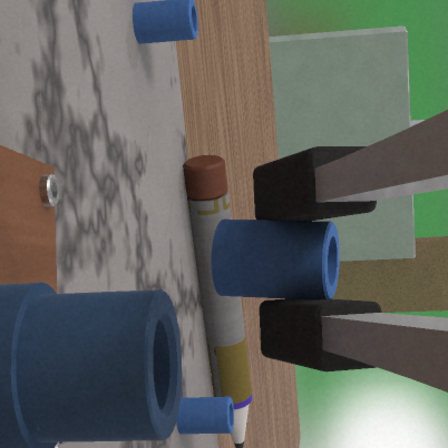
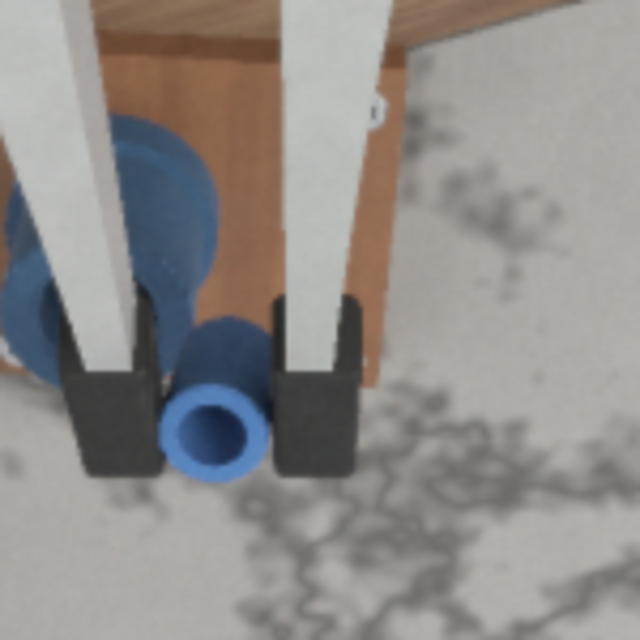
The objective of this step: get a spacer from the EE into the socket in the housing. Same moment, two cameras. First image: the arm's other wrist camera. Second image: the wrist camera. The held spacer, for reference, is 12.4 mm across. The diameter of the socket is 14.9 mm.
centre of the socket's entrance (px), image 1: (165, 364)
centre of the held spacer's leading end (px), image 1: (223, 257)
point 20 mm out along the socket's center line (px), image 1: (288, 360)
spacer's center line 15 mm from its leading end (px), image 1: (314, 260)
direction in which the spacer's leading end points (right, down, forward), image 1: [-0.96, -0.03, 0.29]
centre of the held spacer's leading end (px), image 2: (230, 363)
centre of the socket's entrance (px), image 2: (96, 319)
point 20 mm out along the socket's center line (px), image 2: (79, 414)
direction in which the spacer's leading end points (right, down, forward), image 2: [0.08, -0.48, 0.87]
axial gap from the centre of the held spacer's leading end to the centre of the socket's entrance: 10 mm
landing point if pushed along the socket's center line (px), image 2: (233, 316)
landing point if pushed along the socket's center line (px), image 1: (160, 260)

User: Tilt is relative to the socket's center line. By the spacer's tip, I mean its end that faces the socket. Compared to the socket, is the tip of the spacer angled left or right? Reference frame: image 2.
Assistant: Right.

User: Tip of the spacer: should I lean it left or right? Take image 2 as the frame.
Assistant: Left.

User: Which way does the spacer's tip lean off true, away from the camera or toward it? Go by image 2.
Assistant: Away

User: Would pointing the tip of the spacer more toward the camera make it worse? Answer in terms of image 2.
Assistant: No

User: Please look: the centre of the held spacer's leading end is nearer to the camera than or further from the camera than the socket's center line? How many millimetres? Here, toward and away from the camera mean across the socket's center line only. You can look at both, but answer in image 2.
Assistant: nearer, 3 mm

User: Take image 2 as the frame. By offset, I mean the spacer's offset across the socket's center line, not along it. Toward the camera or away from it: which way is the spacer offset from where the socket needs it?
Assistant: Toward

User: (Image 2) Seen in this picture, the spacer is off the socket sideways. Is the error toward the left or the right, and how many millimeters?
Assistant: Toward the right, 17 mm

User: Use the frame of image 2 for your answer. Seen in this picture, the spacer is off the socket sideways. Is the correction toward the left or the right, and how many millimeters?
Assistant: Toward the left, 17 mm
